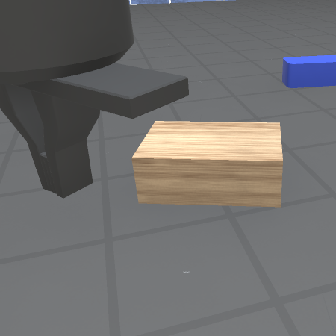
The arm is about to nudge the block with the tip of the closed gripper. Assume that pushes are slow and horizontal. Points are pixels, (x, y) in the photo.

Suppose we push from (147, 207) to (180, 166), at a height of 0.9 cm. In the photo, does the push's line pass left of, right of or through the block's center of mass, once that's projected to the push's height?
Left of it

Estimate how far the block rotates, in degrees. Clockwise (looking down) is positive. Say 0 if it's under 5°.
32
